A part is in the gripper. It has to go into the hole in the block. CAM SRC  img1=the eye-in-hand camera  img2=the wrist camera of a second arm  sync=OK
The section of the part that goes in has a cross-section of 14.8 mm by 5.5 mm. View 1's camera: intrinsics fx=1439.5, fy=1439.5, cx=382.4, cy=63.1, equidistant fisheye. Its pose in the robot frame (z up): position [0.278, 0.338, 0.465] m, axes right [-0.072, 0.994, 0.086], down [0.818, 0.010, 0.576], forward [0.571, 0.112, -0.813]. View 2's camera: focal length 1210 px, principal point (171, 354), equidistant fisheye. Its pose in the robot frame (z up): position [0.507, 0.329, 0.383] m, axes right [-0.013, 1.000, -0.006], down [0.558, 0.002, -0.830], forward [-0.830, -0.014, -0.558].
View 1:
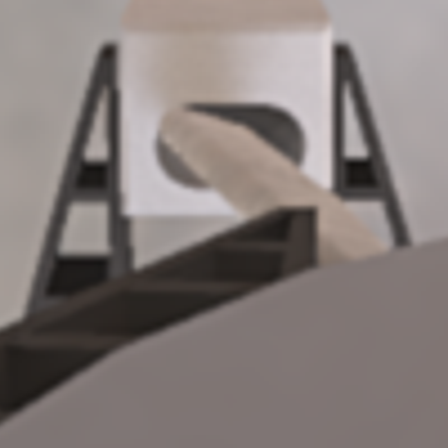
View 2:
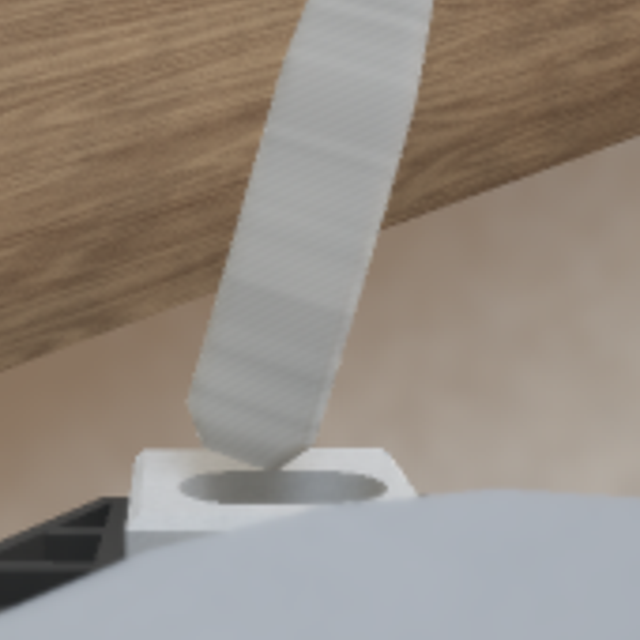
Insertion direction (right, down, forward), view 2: [0.00, 0.99, 0.16]
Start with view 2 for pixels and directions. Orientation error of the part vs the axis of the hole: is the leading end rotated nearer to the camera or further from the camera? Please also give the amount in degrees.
Nearer, 1°
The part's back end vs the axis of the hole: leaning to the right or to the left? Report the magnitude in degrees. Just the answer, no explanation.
Right, 16°
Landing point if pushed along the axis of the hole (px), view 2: (239, 479)
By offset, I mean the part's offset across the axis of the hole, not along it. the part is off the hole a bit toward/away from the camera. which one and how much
away, 3 mm
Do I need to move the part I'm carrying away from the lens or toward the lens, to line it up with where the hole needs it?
I need to move it toward the lens.
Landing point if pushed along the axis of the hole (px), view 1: (200, 126)
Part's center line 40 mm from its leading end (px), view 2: (344, 97)
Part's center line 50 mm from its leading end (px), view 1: (313, 226)
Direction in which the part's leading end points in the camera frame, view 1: [-0.37, -0.17, 0.91]
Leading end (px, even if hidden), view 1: (200, 130)
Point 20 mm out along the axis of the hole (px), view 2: (286, 299)
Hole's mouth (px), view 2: (283, 486)
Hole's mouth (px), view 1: (230, 146)
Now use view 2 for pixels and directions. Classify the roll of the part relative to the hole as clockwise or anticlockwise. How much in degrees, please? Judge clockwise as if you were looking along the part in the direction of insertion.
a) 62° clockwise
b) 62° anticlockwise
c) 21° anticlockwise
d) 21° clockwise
d
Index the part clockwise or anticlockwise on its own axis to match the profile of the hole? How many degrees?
Anticlockwise, 21°
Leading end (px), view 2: (239, 457)
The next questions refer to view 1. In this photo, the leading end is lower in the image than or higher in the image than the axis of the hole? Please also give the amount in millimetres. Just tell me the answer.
Higher, 3 mm
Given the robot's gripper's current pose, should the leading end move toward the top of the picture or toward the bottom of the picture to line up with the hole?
Down
